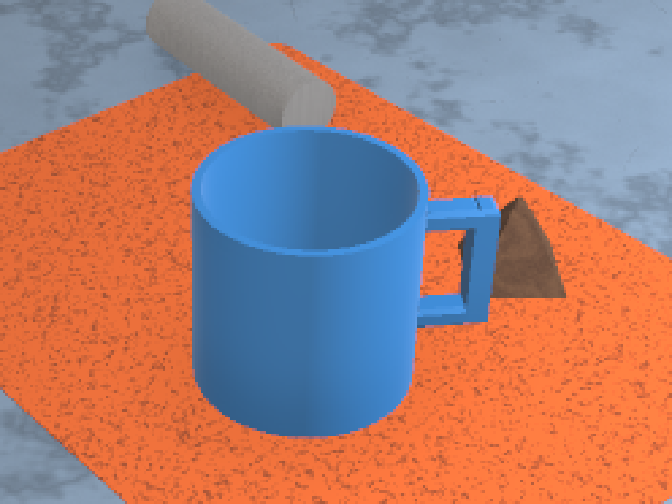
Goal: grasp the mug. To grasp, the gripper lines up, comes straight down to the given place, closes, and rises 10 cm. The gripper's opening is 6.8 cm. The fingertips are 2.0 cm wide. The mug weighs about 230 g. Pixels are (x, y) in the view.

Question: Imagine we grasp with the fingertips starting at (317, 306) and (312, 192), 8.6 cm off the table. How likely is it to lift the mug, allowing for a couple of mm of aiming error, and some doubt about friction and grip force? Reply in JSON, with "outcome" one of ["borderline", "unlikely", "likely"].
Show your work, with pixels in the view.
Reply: Way in: clear.
Between the pads: nothing. They close 0.2 cm short of it.
Answer: {"outcome": "unlikely"}
